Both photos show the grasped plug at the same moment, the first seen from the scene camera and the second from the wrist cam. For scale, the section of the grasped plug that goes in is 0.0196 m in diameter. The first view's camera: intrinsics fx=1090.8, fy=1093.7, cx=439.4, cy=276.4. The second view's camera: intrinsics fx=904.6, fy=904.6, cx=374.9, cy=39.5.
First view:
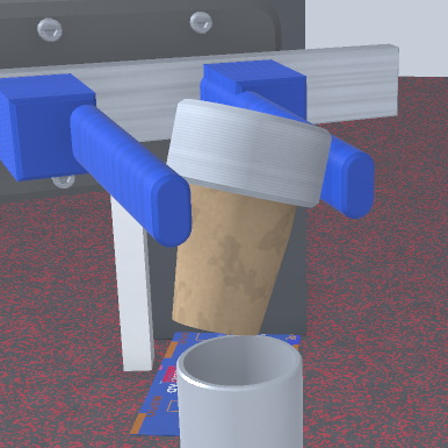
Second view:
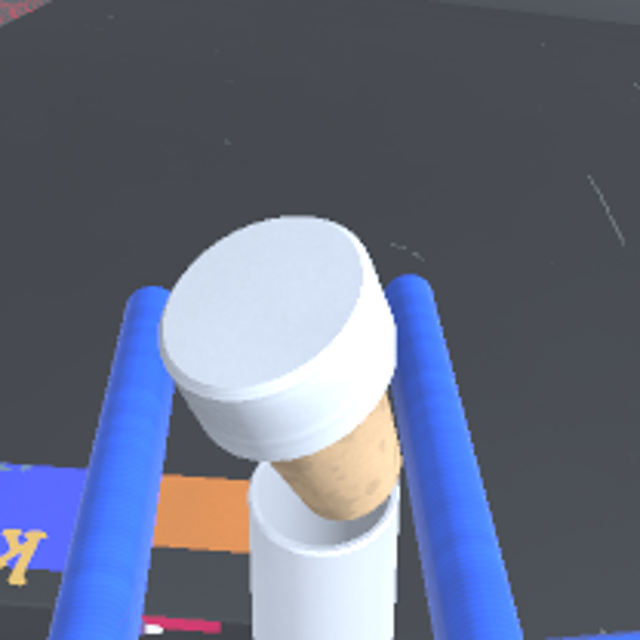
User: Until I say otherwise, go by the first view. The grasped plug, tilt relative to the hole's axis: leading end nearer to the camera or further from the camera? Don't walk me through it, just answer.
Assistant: Nearer
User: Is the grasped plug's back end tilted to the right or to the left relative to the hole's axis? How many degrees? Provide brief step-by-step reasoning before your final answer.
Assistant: Leading end at [215, 325]
30 mm back along its center line: [248, 160]
If it were straight, that would be at [209, 164]
The difference has a component of 39.1 px to the right
At about 5.87 px/mm, that's 39.1 / 5.87 = 6.7 mm
Its back end leans asin(6.7 / 30) = 13° that way, so its leading end points to the left
Answer: Right, 13 degrees
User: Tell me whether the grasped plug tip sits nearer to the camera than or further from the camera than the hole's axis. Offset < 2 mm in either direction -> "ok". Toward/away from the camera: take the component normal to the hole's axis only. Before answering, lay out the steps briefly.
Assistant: The first view: leading end at [215, 325], hole at [239, 359]
The second view: leading end at [348, 466], hole at [324, 487]
Let g be the gap along the axis, d the offset away from the first view's camera, and s the offset to the right in the first view
s ≈ -4.1 mm
In the first view it looks 6.3 mm out along the axis: 0.9 g + 0.45 d + 0.01 s = 6.3
In the second view it looks 2.6 mm out along the axis: 0.68 g - 0.71 d + 0.21 s = 2.6
Solving: g = 6.4 mm, d = 1.3 mm
Answer: ok
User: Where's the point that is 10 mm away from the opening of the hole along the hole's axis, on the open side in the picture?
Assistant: [238, 309]
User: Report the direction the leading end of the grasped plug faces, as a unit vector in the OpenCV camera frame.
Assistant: [-0.20, 0.98, 0.06]
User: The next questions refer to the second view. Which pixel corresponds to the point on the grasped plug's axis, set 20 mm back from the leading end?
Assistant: [307, 384]
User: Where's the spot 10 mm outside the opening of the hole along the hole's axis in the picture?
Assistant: [324, 435]
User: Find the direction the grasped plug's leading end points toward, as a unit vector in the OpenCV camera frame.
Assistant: [0.26, 0.80, 0.54]
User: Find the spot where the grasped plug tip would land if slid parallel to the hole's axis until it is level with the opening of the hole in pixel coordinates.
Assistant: [348, 499]
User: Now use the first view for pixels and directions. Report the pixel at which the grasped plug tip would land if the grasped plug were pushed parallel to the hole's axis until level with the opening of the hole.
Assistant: [217, 357]
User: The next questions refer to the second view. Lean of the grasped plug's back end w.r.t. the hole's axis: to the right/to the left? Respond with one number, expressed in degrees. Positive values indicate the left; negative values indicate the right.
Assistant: 17
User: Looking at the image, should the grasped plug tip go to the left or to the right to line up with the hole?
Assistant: Left
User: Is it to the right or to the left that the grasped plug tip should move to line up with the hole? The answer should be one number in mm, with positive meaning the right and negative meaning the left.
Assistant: -3.6
